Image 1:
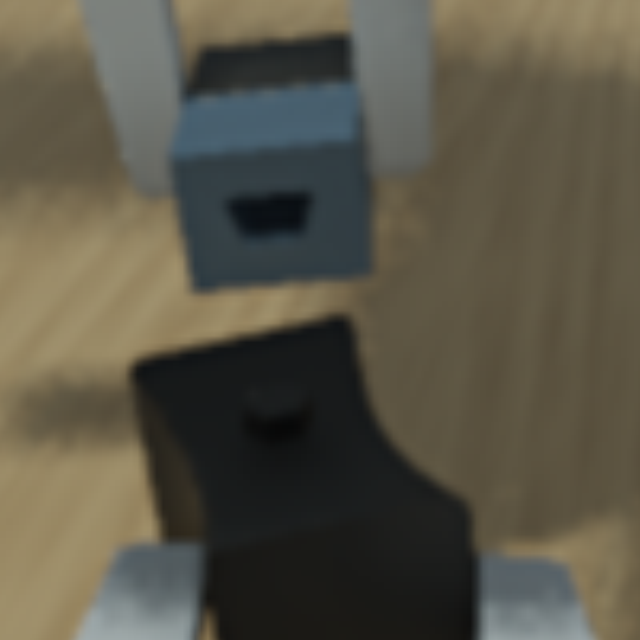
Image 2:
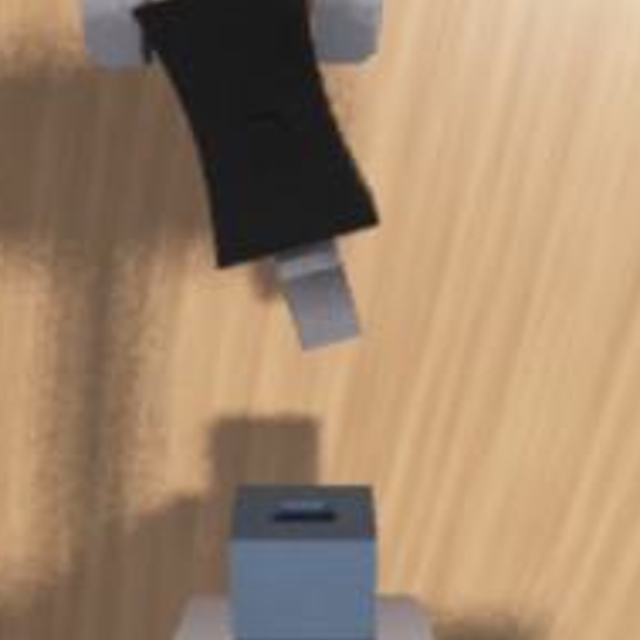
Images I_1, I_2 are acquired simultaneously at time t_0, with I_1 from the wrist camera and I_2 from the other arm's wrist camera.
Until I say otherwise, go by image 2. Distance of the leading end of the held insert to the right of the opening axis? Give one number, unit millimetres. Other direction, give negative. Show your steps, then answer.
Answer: Tip at (332, 338), opening at (303, 511)
Gap along the axis ≈ 22.5 mm
Pushed straight in, it lands at (331, 500)
Its miss has a component of 27.2 px to the right
Scale that way ≈ 7.71 px/mm
Offset = 27.2 / 7.71 = 3.5 mm
Answer: 3.5
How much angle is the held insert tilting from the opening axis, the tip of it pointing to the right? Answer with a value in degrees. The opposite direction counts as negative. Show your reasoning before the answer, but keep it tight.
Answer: Tip at (332, 338)
30 mm back along its center line: (260, 104)
If it were straight, that would be at (334, 93)
The difference has a component of 74.0 px to the left
At about 8.81 px/mm, that's 74.0 / 8.81 = 8.4 mm
Its rear end leans asin(8.4 / 30) = 16° that way, so its tip points to the right
Answer: 16
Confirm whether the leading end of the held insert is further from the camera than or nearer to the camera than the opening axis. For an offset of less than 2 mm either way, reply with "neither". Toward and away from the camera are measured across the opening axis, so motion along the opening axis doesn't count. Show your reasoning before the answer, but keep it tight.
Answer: Image 2: tip at (332, 338), opening at (303, 511)
Image 1: tip at (221, 359), opening at (271, 218)
Let g be the gap along the axis, d the offset away from image 2's camera, and s the offset to the right in image 2
s ≈ 3.5 mm
In image 2 it looks 21.3 mm out along the axis: 0.88 g + 0.47 d - 0.01 s = 21.3
In image 1 it looks 13.0 mm out along the axis: 0.42 g + 0.88 d + 0.23 s = 13.0
Solving: g = 22.6 mm, d = 3.1 mm
Answer: Further
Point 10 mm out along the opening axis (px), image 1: (264, 262)
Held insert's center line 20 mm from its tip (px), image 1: (270, 465)
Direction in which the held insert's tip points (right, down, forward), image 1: [-0.25, -0.45, 0.86]
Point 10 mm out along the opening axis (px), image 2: (303, 441)
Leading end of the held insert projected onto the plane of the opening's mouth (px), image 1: (239, 250)
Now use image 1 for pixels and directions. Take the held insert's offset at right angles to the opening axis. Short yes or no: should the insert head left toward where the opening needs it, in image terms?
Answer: No
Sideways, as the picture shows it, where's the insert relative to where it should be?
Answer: Too far left
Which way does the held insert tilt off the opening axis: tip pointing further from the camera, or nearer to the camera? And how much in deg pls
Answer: 5° further
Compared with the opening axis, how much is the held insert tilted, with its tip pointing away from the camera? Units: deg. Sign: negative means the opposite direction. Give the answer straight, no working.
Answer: 5
